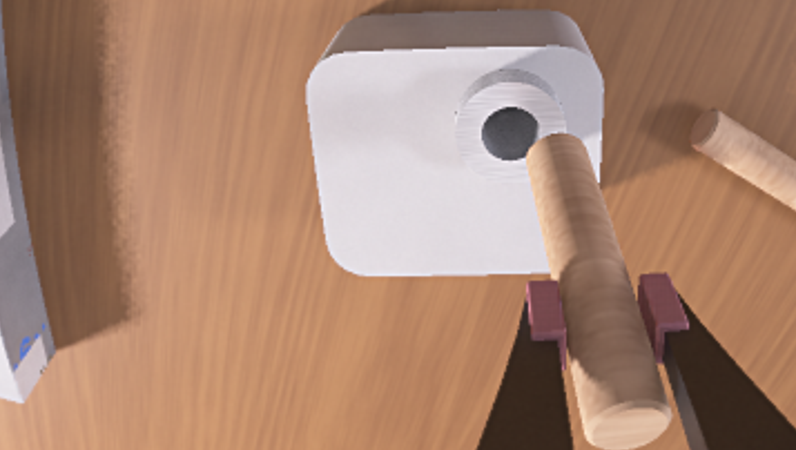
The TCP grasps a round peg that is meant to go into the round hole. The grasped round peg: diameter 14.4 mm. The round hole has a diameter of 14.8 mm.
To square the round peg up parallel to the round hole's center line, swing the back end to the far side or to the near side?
near side
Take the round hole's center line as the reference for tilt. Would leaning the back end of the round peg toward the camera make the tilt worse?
No
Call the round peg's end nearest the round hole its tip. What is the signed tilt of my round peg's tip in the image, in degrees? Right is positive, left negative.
-2.7°
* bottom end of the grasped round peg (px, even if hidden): (556, 156)
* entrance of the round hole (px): (510, 134)
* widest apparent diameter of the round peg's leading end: 54 px
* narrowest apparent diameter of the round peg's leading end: 42 px
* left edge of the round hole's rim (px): (481, 139)
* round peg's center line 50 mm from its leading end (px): (601, 319)
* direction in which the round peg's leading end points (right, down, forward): [-0.09, -0.62, 0.78]
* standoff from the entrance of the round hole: 14.8 mm
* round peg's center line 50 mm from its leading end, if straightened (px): (583, 281)
